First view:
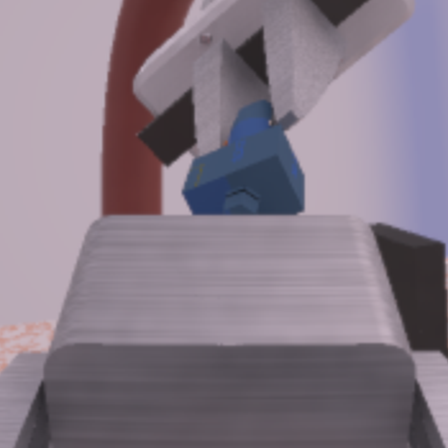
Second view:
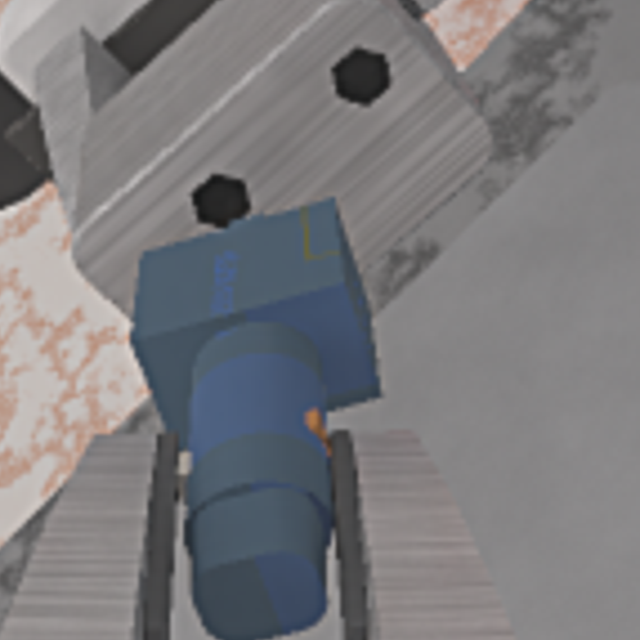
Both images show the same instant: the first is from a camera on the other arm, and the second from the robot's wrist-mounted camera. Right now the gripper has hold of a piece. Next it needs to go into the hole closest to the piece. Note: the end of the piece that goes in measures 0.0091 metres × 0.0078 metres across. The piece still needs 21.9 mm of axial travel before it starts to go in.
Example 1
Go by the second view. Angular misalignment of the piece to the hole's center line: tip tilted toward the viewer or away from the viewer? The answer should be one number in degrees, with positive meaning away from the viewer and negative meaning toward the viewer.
-2.9

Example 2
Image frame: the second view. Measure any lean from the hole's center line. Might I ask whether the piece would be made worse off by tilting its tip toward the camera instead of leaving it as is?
Yes

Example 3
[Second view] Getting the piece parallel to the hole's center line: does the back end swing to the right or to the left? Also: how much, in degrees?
3.9° right

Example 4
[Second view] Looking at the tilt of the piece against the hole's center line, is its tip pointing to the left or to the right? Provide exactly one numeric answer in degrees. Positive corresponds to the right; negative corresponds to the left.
3.9

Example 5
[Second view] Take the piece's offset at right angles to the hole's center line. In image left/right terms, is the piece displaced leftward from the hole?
No

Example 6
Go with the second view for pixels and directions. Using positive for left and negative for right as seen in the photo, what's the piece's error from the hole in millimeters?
-4 mm

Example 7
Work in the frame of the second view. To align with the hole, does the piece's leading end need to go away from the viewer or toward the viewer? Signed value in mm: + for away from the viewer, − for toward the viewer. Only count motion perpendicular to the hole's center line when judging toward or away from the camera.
2

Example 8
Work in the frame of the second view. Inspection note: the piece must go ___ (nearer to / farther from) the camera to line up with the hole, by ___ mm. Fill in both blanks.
Farther from, 2 mm
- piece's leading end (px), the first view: (239, 220)
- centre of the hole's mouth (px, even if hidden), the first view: (262, 263)
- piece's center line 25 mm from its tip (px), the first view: (246, 180)
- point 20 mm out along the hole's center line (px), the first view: (259, 223)
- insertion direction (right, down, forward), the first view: [0.00, 0.33, -0.94]
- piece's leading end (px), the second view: (255, 241)
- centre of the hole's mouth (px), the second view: (221, 201)
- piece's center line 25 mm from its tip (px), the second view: (256, 334)
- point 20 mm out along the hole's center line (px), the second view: (228, 256)
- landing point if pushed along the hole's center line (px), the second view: (245, 182)
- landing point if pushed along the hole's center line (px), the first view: (240, 264)
